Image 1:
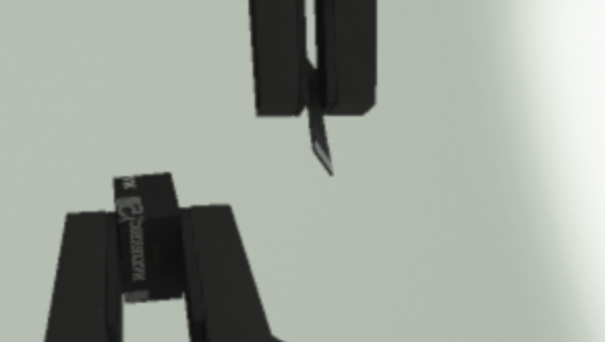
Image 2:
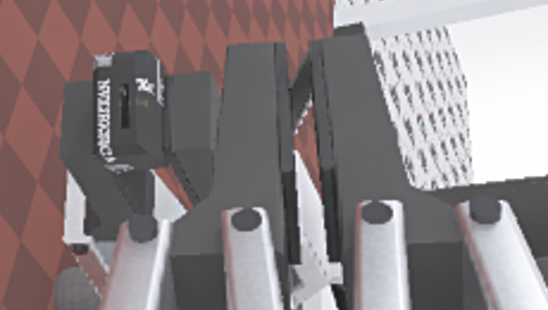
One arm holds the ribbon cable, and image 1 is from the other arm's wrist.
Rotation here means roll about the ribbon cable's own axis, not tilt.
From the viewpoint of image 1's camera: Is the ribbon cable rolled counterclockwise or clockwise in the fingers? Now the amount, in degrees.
counterclockwise, 31°
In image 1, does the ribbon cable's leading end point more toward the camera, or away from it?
toward
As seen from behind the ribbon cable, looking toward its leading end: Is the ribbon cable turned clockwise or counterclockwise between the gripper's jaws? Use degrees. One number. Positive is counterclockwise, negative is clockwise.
-31
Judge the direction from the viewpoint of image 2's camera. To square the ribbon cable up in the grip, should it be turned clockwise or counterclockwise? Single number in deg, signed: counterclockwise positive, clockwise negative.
31
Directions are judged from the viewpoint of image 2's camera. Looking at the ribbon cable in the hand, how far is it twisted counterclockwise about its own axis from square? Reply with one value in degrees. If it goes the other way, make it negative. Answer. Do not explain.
-31
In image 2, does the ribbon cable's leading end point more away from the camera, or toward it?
away
